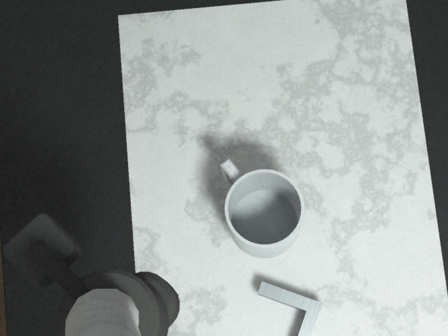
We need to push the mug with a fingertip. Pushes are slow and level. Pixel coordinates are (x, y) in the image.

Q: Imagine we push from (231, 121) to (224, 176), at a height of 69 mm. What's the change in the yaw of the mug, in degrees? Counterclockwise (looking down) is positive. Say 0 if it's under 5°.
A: 16
